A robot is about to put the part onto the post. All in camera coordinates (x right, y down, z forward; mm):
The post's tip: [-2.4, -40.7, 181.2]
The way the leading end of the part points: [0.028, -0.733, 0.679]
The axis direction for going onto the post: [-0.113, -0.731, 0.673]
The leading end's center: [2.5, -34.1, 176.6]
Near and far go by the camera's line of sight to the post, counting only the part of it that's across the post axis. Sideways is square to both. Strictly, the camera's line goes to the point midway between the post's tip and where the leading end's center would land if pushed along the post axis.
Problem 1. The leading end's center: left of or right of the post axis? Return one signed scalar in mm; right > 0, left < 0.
3.7
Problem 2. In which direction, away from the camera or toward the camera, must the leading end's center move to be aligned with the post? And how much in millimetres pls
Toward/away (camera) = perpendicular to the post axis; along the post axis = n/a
toward, 1.7 mm
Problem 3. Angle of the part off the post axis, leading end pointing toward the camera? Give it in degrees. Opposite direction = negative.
-1
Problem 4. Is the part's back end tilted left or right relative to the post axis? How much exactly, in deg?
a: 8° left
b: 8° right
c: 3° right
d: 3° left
a
